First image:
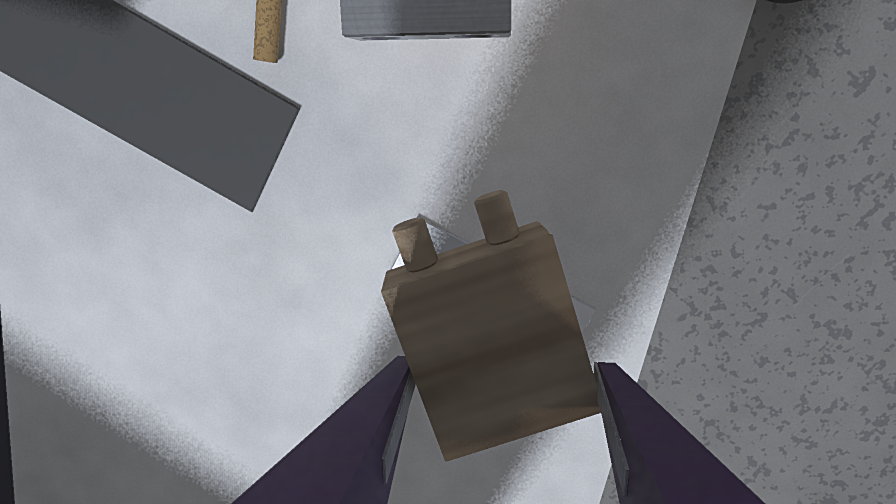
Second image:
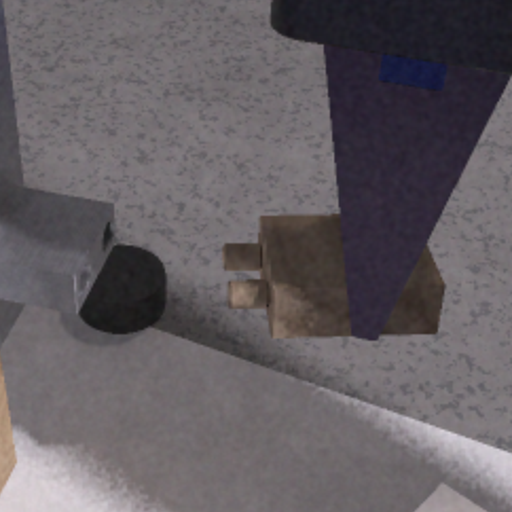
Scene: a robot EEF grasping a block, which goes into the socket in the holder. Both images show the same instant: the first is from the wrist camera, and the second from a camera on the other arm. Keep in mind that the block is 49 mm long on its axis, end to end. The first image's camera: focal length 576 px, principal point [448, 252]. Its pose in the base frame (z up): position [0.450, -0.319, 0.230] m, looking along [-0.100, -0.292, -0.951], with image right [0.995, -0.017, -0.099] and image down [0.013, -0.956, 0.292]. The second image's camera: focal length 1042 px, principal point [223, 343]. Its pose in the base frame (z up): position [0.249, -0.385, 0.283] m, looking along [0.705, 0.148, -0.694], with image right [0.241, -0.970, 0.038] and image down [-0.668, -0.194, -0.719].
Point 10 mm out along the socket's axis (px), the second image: [135, 265]
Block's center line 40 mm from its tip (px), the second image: [388, 271]
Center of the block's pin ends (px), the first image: [448, 208]
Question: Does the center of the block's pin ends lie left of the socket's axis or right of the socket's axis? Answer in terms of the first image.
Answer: Right
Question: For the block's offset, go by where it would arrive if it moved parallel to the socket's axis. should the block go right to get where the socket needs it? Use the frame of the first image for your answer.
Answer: no
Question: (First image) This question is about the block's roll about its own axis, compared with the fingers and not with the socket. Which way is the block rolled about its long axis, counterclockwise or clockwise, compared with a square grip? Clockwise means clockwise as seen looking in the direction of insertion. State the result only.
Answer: Clockwise
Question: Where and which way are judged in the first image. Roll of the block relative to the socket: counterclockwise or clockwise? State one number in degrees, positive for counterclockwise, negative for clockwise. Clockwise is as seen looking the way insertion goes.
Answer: -8
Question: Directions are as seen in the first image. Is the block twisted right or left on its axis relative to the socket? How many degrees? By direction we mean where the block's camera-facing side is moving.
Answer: Right, 8 degrees
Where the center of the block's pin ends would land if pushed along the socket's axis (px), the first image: [445, 37]
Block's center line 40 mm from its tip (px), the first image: [507, 383]
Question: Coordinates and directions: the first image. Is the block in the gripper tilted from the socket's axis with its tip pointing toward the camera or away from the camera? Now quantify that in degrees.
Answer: Away, 3 degrees
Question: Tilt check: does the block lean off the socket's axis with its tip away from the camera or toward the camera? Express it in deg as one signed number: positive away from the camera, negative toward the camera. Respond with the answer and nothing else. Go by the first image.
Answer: 3
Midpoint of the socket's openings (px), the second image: [96, 257]
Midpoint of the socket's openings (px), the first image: [430, 37]
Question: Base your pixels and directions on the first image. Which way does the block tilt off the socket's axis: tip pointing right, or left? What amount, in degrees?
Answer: Left, 17 degrees
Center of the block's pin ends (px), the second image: [225, 275]
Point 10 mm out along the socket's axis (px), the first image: [431, 94]
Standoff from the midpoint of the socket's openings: 31.9 mm
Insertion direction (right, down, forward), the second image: [-0.97, -0.19, 0.15]
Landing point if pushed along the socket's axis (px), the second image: [100, 251]
